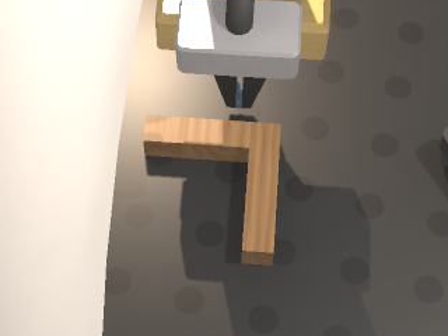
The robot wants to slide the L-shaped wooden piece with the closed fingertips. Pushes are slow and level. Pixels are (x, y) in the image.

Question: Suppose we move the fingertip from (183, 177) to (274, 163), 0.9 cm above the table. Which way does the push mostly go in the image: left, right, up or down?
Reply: right

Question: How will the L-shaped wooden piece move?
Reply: It slides along with almost no turn.
